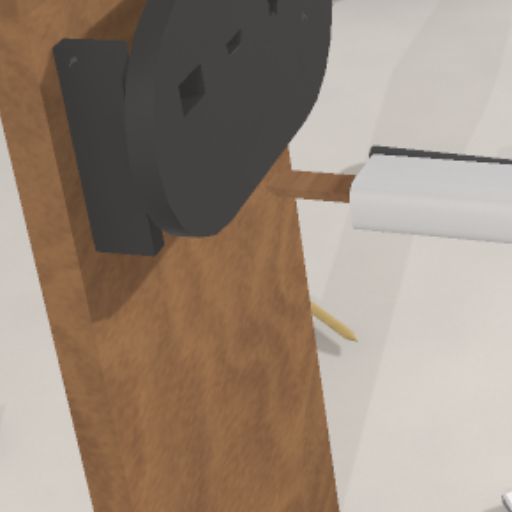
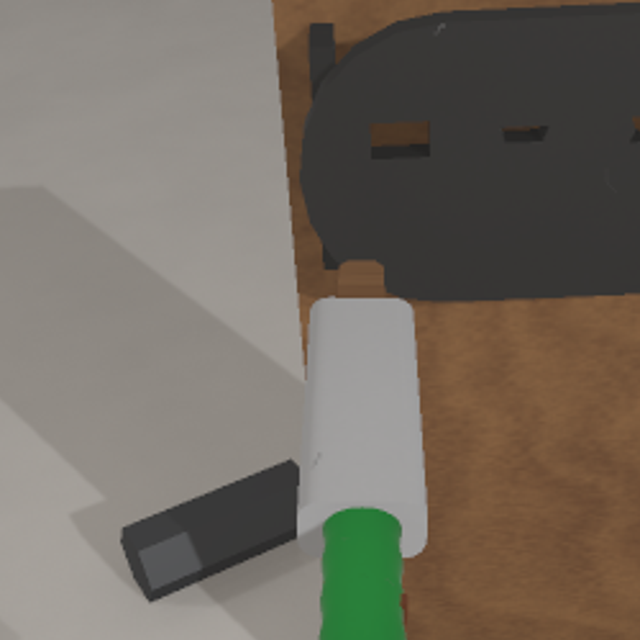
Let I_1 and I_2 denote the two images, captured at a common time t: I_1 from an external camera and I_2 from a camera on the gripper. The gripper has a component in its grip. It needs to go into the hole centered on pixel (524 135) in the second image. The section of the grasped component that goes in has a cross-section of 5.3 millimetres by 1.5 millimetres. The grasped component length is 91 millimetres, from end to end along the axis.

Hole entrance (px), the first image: (235, 43)
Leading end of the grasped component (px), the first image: (270, 183)
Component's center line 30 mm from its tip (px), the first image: (497, 202)
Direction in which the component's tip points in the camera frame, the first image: [-0.95, -0.07, 0.31]
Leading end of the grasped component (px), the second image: (361, 264)
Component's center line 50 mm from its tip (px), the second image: (362, 565)
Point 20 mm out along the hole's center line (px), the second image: (548, 210)
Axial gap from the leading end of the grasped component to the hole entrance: 11.7 mm
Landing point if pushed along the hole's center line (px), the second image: (360, 219)
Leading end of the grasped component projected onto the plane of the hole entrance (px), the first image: (187, 177)
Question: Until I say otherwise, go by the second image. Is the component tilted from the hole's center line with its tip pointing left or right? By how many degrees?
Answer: Right, 1°
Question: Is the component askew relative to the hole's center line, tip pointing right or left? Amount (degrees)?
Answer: Right, 1°
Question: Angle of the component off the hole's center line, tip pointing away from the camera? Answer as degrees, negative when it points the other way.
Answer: -1
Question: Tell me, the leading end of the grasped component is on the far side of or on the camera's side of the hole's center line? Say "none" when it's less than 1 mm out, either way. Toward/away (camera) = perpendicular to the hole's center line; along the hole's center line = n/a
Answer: Far side
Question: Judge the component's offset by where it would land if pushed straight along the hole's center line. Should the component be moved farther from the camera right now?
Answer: No
